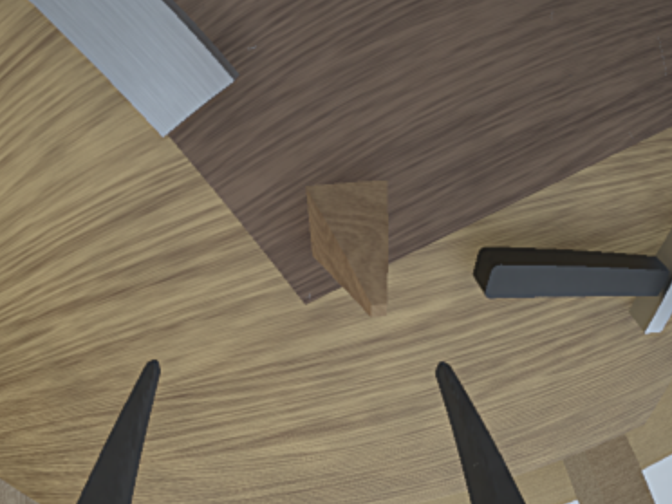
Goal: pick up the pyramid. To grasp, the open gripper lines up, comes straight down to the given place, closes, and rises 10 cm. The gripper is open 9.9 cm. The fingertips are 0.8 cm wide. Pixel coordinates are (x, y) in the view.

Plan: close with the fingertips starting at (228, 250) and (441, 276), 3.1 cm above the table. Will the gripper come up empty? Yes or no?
No
